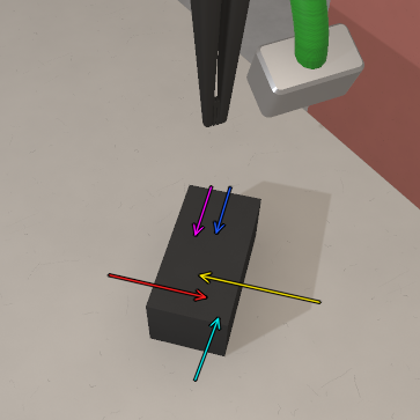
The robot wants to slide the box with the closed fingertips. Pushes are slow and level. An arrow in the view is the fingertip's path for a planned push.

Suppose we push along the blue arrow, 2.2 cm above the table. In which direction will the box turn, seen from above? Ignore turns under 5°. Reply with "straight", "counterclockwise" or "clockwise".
straight
